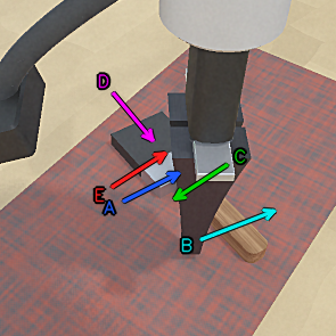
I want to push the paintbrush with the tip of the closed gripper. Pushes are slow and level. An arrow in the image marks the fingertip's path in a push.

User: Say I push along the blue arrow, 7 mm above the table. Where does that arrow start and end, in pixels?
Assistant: From (124, 201) to (178, 173)

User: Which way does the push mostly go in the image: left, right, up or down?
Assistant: right

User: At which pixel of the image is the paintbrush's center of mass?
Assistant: (180, 172)

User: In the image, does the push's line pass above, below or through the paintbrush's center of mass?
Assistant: Through it

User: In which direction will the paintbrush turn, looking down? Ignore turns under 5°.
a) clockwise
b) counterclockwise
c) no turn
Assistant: c
